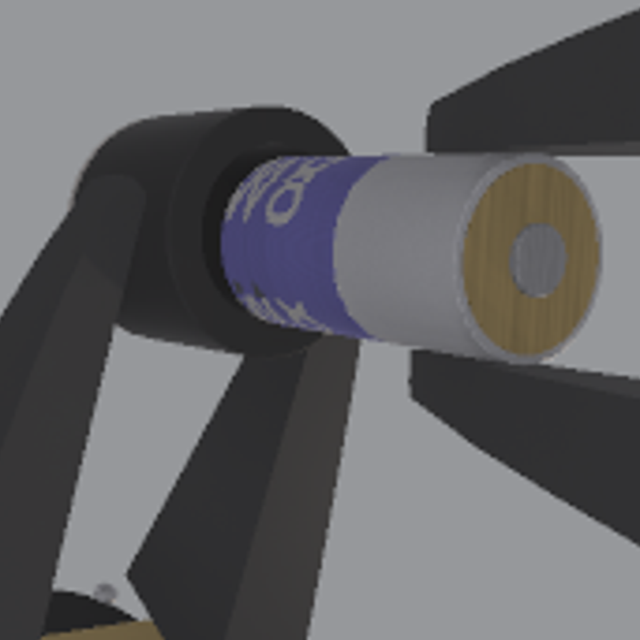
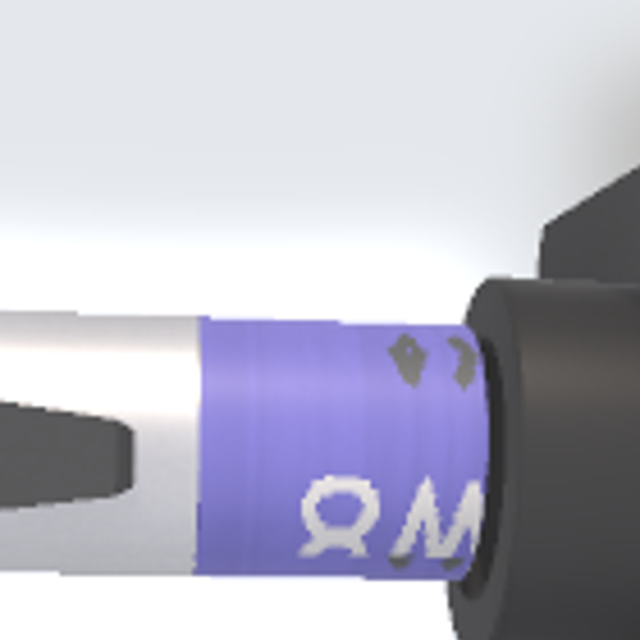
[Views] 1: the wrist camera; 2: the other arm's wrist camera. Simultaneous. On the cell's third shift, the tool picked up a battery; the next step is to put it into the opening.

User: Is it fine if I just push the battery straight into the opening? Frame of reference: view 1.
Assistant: Not yet. Move the battery 0.0012 m toward the top of the picture and 0.0015 m nearer to the camera. Then push it straight in.
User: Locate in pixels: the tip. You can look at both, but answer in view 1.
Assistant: (290, 241)
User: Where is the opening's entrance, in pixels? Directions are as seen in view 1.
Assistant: (276, 232)
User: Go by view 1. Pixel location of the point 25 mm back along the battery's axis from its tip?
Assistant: (397, 249)
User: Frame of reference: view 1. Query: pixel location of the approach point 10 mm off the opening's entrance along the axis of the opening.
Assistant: (316, 234)
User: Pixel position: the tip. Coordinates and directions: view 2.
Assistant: (462, 453)
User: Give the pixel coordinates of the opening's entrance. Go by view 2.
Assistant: (475, 469)
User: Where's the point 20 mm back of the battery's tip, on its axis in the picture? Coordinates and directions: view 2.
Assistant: (266, 448)
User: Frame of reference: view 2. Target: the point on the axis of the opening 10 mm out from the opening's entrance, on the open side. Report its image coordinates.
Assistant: (379, 465)
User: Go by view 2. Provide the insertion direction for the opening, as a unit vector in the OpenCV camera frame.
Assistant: [0.99, 0.04, 0.10]
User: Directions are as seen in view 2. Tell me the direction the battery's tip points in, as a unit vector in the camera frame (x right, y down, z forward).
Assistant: [0.99, 0.02, 0.11]
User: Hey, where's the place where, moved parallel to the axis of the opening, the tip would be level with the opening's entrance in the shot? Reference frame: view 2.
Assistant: (478, 454)
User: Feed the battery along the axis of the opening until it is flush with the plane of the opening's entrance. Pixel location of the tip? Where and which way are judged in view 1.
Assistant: (284, 240)
